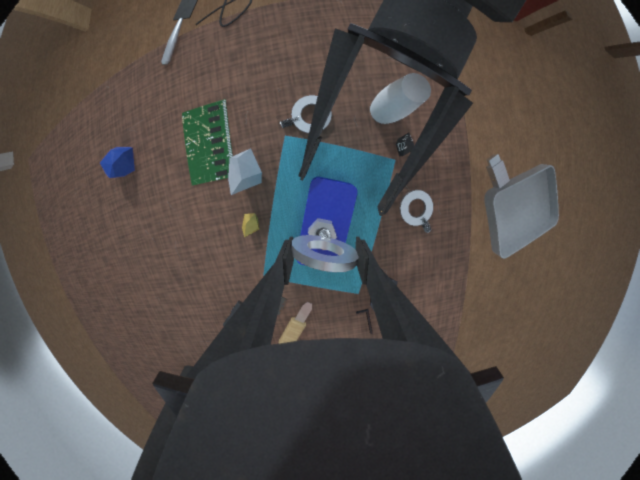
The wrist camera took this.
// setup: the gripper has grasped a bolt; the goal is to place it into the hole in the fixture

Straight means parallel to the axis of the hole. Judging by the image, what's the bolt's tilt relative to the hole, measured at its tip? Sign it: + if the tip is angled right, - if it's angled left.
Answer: 2°
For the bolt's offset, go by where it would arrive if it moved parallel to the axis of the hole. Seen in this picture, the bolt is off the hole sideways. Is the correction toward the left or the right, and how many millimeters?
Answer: Toward the left, 2.3 mm
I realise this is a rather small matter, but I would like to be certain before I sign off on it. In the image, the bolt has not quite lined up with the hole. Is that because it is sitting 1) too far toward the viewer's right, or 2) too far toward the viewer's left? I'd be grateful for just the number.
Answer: 1
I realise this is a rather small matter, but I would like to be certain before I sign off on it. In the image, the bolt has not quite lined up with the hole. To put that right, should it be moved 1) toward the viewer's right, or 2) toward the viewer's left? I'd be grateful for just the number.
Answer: 2
